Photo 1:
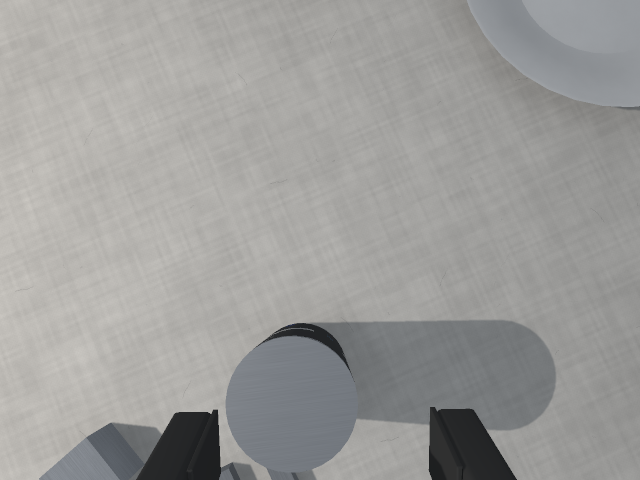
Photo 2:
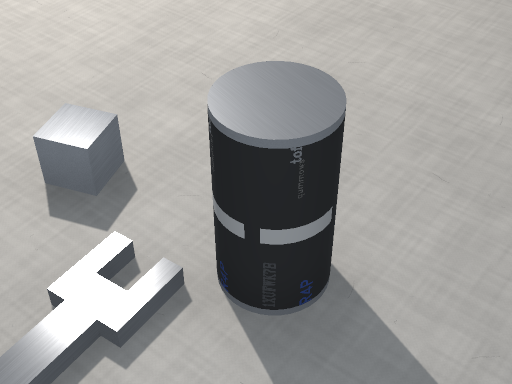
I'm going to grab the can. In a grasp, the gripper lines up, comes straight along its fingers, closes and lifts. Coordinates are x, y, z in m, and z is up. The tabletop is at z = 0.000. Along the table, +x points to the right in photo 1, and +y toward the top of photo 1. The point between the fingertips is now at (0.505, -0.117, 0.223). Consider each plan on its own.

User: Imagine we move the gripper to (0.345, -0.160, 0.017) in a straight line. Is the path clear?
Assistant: No

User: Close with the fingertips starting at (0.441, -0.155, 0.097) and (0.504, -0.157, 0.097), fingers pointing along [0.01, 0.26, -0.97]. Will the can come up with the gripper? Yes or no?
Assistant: No

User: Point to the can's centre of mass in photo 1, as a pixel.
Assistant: (297, 382)

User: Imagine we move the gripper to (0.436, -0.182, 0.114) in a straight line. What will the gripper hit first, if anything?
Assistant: Nothing
